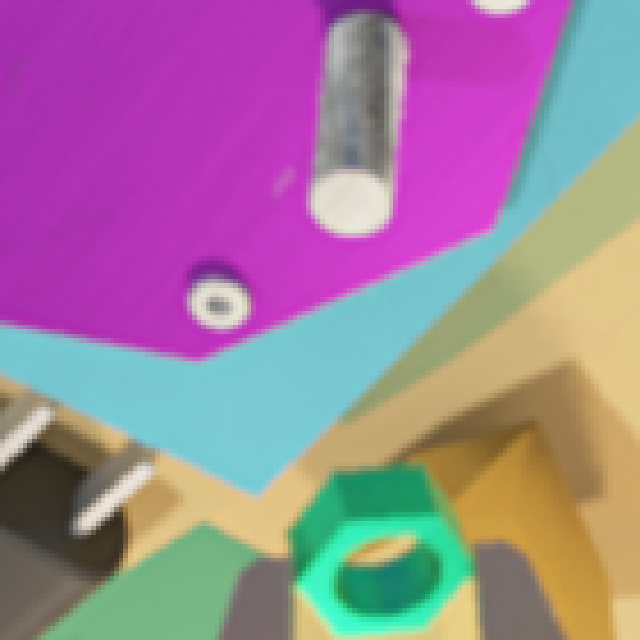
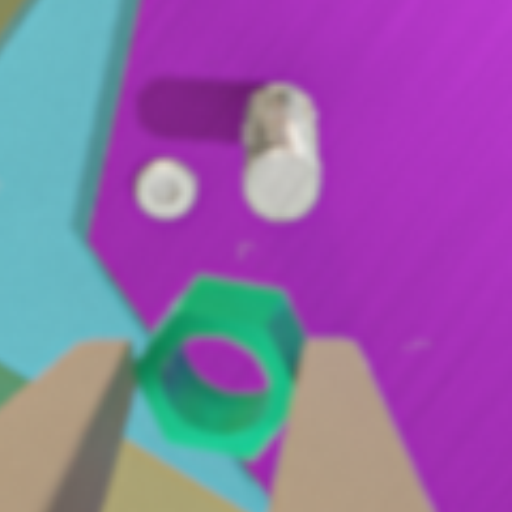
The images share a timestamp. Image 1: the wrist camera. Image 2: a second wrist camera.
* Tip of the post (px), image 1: (350, 204)
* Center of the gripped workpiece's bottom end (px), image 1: (371, 521)
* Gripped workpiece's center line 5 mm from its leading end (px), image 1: (387, 577)
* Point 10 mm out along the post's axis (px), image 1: (341, 300)
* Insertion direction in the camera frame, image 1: [0.06, -0.78, 0.62]
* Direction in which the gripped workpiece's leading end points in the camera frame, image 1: [-0.19, -0.71, 0.68]
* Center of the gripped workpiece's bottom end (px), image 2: (236, 345)
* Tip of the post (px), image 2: (281, 186)
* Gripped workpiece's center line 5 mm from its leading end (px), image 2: (215, 385)
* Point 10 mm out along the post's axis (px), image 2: (283, 231)
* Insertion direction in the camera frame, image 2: [-0.10, -0.27, 0.96]
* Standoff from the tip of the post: 30.0 mm
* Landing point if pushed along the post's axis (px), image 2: (241, 188)
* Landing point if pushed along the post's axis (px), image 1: (395, 203)

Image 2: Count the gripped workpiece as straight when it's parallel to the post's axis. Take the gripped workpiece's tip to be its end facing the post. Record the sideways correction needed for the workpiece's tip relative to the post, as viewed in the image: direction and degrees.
Left, 14°

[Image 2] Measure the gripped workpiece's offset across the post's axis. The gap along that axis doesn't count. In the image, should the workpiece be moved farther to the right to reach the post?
Yes

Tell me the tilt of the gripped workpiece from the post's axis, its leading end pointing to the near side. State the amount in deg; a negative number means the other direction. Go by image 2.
5

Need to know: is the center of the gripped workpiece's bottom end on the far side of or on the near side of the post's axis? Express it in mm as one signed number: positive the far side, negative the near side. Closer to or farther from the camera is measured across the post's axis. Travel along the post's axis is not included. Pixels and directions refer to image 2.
0.1

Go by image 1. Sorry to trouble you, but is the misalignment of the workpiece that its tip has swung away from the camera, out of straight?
Yes
